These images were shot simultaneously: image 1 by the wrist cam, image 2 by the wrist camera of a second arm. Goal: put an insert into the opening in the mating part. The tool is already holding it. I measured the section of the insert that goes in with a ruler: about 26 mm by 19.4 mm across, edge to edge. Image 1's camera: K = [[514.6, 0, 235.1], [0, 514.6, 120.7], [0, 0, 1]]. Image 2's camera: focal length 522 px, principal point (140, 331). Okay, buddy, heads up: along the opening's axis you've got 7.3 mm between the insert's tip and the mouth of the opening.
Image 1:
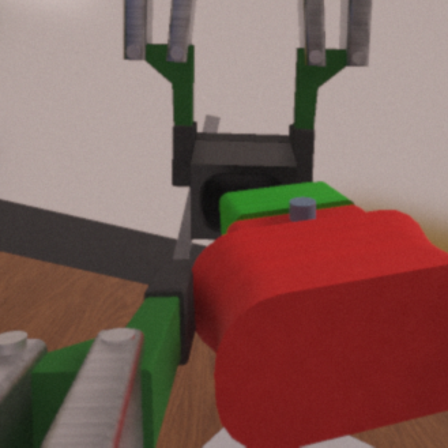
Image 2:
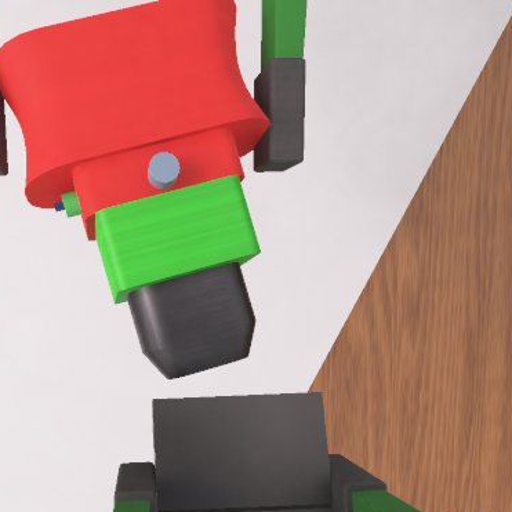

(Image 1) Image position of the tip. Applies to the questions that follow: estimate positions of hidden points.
(256, 210)
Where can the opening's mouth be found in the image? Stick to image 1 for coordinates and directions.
(242, 204)
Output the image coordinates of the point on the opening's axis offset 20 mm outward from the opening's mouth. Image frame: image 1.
(243, 235)
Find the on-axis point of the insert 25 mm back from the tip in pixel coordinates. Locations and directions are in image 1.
(282, 241)
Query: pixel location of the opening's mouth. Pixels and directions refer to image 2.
(226, 399)
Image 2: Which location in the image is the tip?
(206, 367)
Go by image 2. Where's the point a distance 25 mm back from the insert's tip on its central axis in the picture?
(176, 262)
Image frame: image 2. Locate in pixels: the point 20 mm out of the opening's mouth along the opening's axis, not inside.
(220, 313)
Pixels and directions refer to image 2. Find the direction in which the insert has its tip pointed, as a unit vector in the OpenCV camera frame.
[0.28, 0.96, -0.03]
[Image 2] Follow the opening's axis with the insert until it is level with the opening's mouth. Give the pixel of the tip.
(208, 399)
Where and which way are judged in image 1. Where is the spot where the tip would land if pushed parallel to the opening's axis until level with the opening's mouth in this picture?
(255, 200)
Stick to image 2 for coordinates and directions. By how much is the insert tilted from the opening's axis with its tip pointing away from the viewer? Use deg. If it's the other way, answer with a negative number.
11
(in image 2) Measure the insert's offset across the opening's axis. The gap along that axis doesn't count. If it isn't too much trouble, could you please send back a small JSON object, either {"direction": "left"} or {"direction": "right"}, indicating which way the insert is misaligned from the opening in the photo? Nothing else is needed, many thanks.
{"direction": "left"}
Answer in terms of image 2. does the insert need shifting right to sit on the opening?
yes
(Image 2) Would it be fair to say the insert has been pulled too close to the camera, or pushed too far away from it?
pulled
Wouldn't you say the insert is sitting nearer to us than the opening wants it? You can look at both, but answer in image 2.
Yes
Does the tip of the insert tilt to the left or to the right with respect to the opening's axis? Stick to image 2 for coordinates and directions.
Right
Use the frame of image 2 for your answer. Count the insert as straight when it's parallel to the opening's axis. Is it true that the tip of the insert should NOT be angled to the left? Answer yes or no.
no
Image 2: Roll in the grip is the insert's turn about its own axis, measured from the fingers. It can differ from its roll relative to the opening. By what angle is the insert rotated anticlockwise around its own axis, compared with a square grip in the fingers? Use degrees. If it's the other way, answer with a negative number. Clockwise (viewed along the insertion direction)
1
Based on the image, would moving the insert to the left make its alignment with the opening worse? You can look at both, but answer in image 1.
No
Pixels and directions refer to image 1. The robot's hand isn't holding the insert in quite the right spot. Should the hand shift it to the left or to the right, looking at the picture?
It should shift it to the left.
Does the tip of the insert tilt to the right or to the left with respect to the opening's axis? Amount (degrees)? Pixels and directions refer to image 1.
14° left
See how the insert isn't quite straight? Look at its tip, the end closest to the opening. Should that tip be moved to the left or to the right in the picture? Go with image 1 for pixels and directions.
Right
